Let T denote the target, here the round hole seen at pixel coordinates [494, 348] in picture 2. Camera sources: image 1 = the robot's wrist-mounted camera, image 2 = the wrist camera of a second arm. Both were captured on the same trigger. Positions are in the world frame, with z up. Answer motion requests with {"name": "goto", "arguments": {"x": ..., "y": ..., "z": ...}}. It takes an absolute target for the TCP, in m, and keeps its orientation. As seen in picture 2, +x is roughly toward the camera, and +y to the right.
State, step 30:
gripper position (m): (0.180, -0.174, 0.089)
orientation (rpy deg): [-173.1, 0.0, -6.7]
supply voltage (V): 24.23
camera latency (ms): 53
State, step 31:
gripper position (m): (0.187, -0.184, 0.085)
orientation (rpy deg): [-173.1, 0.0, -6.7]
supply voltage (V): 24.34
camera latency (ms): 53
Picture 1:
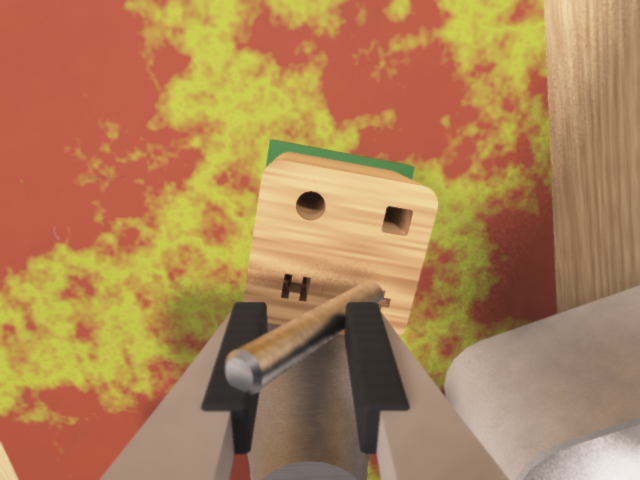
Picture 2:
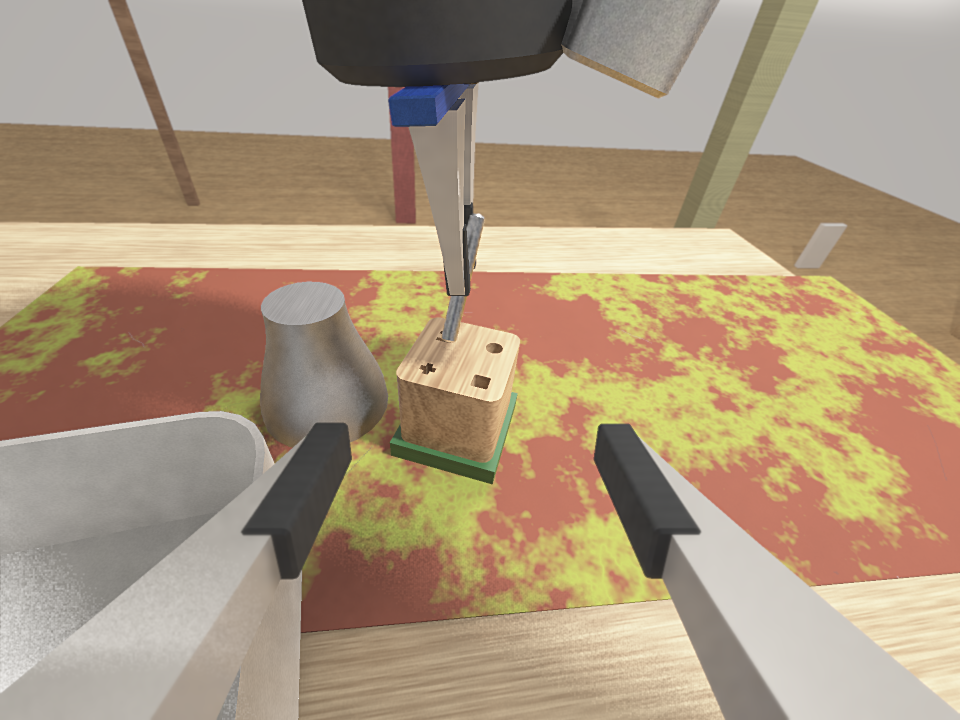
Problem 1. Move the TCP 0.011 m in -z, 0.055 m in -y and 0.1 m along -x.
{"name": "goto", "arguments": {"x": 0.087, "y": -0.239, "z": 0.074}}
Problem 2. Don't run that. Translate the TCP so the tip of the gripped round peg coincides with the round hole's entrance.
{"name": "goto", "arguments": {"x": 0.174, "y": -0.163, "z": 0.072}}
